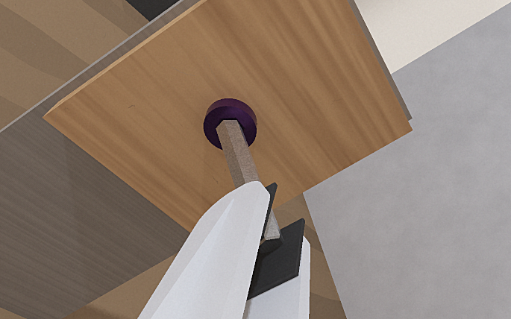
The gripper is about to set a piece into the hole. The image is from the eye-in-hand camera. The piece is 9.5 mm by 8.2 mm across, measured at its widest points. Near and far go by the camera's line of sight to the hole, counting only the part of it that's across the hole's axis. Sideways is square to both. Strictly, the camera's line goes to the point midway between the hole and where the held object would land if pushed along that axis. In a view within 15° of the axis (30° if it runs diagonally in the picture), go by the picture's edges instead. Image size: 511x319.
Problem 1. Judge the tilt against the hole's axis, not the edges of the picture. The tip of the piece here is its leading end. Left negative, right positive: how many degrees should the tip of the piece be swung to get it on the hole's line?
19°

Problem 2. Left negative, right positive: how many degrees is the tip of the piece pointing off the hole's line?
-19°

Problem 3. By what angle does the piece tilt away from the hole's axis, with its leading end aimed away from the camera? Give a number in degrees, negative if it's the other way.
-11

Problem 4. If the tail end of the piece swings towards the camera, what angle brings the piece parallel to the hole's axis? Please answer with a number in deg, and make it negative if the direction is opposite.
+11

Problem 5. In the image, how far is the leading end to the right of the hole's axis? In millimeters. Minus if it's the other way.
-0.8

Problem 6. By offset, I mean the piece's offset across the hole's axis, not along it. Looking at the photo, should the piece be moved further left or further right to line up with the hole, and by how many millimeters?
Further right, 0.8 mm

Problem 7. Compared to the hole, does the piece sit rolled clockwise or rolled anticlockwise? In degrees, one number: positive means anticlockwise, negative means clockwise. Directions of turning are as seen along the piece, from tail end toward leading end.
-16

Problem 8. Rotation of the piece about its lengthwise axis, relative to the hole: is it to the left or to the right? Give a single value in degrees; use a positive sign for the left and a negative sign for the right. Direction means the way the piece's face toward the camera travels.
-16

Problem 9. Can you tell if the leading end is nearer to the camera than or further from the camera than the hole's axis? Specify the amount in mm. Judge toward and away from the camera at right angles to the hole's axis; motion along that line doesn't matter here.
nearer, 1.6 mm
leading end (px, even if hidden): [228, 127]
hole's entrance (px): [230, 129]
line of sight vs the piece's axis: 42 degrees
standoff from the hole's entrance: 1.5 mm
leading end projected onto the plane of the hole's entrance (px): [228, 125]
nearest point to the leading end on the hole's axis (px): [230, 131]
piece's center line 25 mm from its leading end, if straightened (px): [222, 163]
